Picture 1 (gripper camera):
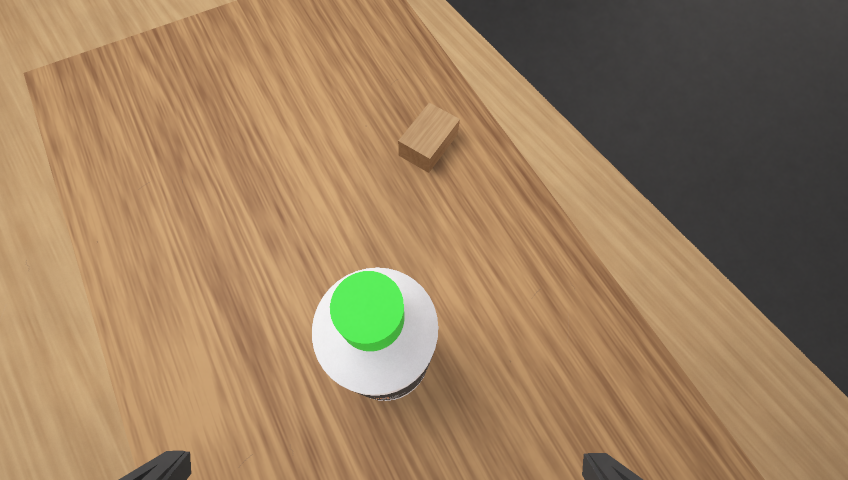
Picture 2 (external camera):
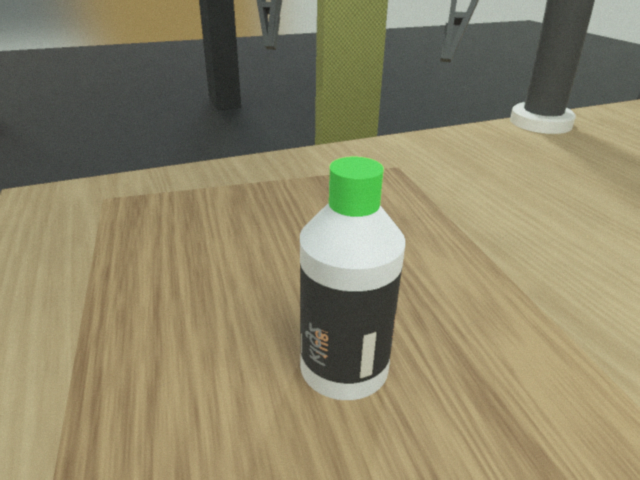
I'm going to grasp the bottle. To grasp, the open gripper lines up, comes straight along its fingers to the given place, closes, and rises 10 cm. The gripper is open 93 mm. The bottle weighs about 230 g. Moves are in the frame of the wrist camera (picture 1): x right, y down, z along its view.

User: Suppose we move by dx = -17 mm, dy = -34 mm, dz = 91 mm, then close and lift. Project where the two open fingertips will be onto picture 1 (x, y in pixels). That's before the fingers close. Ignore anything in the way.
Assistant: [262, 279] and [470, 283]

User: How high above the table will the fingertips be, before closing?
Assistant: 119 mm

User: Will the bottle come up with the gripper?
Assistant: Yes.

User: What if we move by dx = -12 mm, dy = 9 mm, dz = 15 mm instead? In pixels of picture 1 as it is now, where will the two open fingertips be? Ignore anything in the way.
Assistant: [174, 467] and [518, 468]
